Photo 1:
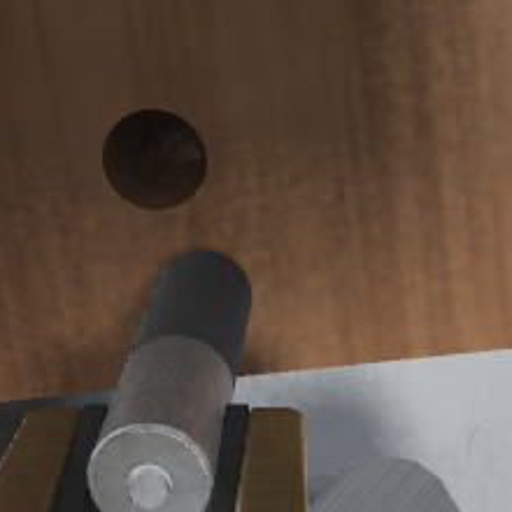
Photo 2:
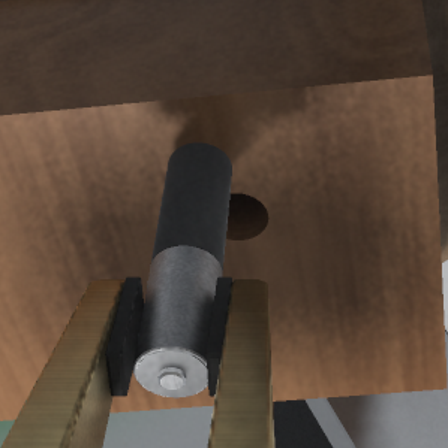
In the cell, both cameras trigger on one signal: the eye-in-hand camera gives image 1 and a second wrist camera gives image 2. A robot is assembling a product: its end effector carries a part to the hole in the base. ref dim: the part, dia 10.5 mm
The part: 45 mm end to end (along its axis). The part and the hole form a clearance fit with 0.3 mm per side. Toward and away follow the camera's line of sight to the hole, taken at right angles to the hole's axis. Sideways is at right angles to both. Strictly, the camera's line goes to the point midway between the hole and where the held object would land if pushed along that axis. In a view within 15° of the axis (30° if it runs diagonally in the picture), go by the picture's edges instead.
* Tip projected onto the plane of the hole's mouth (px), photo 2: [202, 154]
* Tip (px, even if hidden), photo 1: [203, 295]
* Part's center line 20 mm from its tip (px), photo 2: [189, 250]
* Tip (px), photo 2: [200, 166]
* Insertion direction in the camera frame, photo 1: [0.00, -0.37, 0.93]
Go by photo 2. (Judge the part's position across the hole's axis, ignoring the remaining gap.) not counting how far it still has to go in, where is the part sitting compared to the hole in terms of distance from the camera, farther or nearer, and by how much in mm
nearer, 13 mm
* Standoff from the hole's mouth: 3 mm
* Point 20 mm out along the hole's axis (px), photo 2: [229, 299]
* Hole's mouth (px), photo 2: [236, 217]
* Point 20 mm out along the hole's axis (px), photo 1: [127, 218]
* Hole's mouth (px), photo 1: [154, 160]
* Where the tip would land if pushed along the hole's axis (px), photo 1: [206, 284]
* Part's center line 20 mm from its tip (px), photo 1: [182, 368]
